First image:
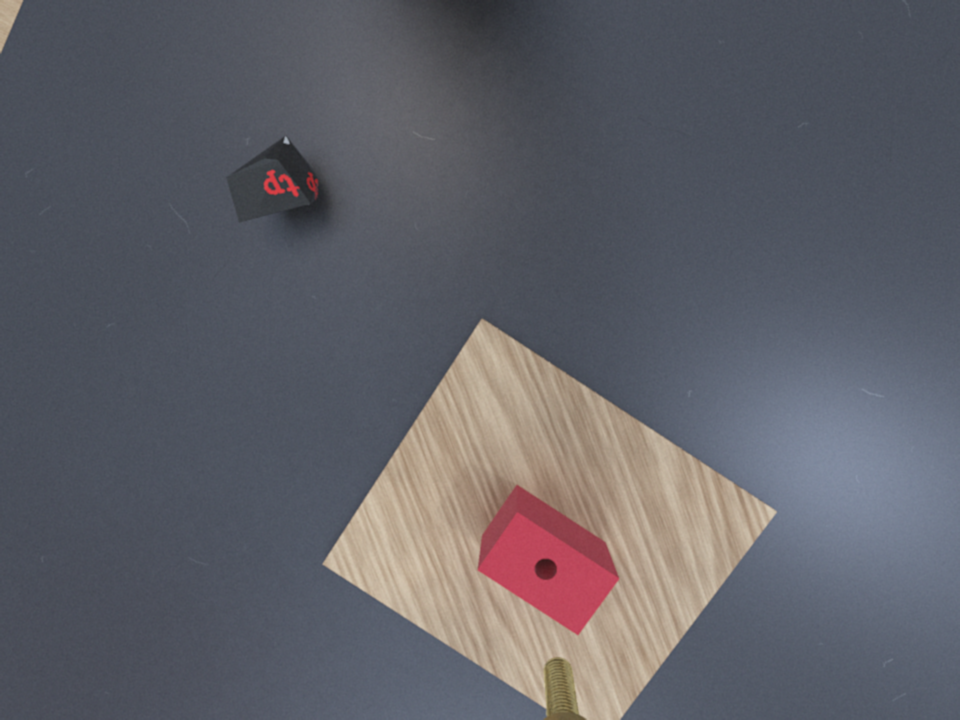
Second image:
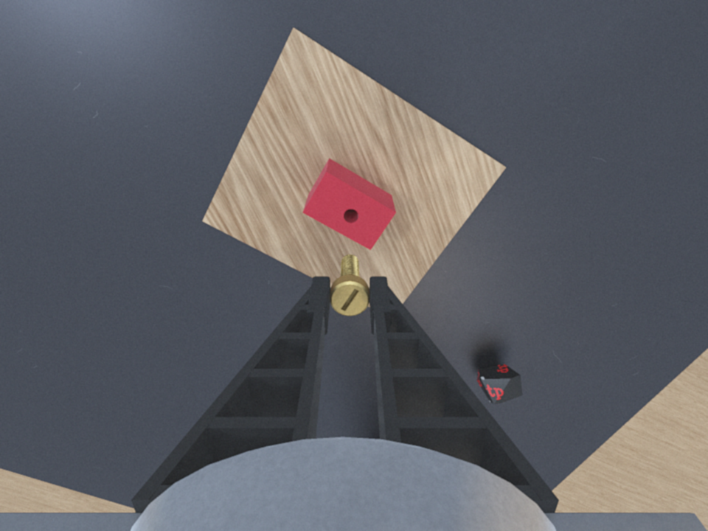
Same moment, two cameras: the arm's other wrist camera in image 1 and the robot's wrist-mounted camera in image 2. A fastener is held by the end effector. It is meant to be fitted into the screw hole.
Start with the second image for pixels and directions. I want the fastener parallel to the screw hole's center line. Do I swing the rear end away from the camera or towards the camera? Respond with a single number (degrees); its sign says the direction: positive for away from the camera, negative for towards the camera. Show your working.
Leading end at (349, 261)
30 mm back along its center line: (349, 296)
If it were straight, that would be at (349, 296)
The difference has a component of 0.1 px towards the camera
At about 2.25 px/mm, that's 0.1 / 2.25 = 0.0 mm
Its rear end leans asin(0.0 / 30) = 0° that way
Answer: 0

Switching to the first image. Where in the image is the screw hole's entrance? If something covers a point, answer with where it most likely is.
(545, 569)

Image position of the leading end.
(557, 669)

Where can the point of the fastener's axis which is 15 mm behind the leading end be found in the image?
(562, 708)

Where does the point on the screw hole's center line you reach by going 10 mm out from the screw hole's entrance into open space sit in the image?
(547, 582)

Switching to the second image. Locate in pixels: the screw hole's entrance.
(351, 216)

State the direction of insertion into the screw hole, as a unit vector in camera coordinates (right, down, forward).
[0.00, -0.45, 0.89]

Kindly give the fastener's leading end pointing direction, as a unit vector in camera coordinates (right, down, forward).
[-0.01, -0.45, 0.89]

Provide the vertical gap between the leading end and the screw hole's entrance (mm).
59.3 mm

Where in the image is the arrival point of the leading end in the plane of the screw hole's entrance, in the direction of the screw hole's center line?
(350, 215)

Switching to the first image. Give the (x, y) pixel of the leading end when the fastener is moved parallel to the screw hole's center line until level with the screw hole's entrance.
(546, 569)
